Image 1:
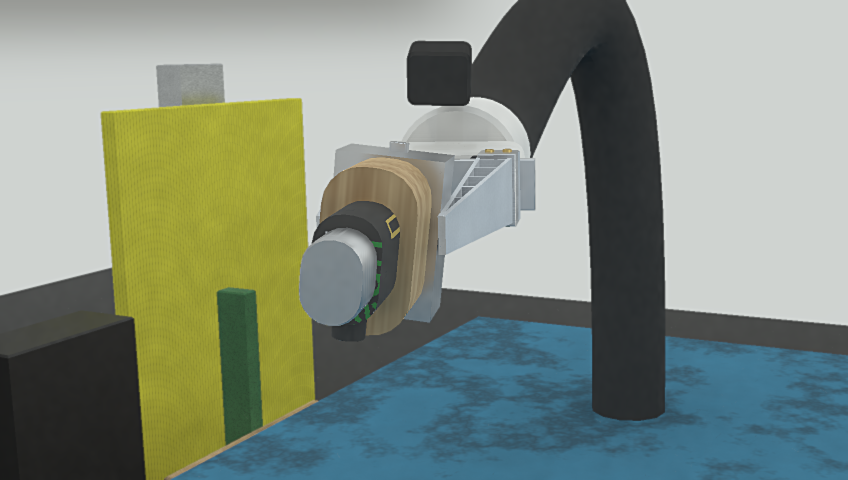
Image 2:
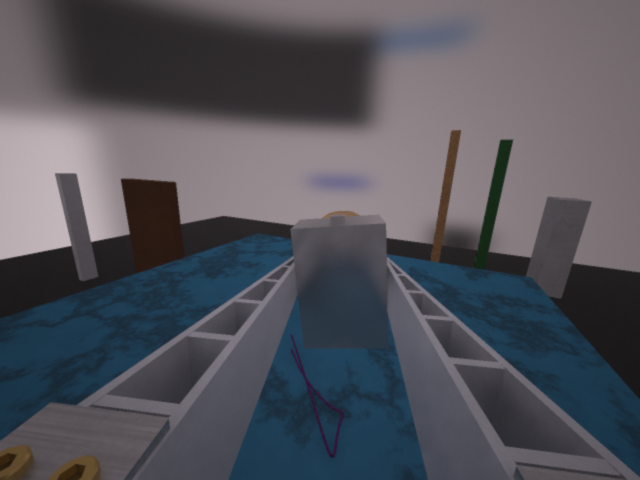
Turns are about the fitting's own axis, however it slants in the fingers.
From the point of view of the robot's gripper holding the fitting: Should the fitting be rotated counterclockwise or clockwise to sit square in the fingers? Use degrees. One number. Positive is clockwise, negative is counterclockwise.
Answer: +7
